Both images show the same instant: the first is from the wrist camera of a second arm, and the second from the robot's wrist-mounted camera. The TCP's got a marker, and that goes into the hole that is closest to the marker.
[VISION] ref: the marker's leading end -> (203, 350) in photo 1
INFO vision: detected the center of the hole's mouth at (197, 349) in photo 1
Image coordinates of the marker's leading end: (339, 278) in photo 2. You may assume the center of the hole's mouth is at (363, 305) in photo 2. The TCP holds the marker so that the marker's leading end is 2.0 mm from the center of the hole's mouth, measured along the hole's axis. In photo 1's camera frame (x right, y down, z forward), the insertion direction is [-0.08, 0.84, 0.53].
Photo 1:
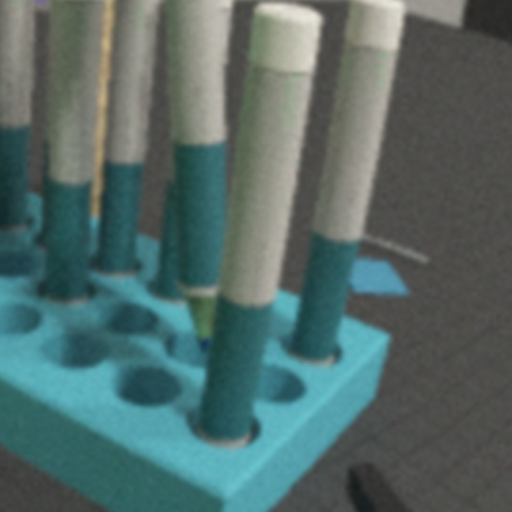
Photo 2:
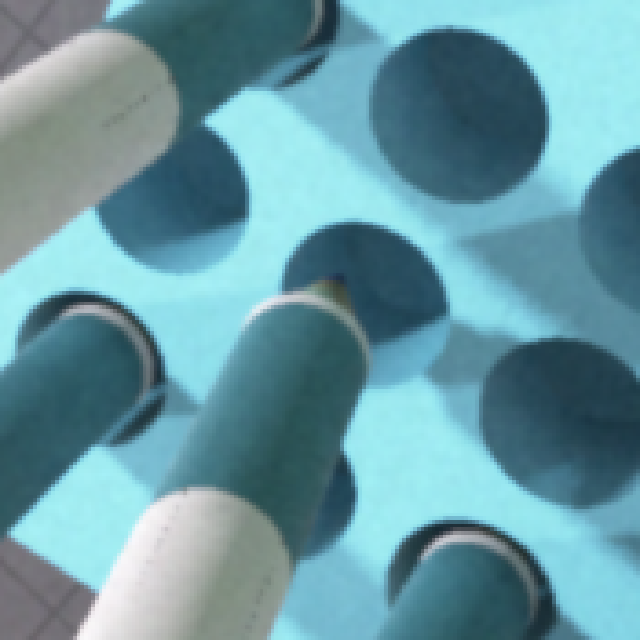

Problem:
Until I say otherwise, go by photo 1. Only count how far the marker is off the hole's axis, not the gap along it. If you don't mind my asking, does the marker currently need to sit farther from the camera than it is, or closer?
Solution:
farther
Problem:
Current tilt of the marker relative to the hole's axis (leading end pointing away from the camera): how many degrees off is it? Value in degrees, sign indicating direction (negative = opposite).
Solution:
-2
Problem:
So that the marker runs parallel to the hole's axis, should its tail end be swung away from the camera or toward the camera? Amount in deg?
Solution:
toward, 2 degrees
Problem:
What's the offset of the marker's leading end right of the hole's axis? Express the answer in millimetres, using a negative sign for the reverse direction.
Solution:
1.7
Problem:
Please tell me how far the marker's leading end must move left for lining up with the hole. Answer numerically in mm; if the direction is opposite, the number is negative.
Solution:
1.7
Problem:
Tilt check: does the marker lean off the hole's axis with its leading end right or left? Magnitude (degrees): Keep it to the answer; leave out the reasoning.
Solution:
right, 8 degrees
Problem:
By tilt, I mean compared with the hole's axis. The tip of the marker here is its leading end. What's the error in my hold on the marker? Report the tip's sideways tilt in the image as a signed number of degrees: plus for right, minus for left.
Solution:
8°
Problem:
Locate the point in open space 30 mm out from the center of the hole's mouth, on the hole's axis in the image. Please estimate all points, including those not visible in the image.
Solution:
(210, 251)
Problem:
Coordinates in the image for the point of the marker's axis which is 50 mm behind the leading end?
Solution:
(199, 173)
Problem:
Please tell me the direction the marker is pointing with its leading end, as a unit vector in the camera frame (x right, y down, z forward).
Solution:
[0.05, 0.87, 0.48]
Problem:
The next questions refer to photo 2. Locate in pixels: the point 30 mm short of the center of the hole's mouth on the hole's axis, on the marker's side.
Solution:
(266, 419)
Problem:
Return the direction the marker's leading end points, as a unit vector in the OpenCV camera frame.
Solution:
[0.24, -0.24, 0.94]
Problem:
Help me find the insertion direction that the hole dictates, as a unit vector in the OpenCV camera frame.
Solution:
[0.37, -0.21, 0.90]
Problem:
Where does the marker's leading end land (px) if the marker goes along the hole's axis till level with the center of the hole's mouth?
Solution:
(344, 272)
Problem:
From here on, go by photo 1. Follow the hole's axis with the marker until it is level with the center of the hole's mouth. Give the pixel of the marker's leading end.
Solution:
(202, 357)
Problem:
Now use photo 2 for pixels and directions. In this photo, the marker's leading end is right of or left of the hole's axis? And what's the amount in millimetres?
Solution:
left, 2.1 mm
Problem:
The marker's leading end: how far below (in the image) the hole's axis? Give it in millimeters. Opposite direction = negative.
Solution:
-3.4
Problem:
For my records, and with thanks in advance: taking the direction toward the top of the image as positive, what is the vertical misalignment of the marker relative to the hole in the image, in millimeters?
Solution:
+3.4 mm
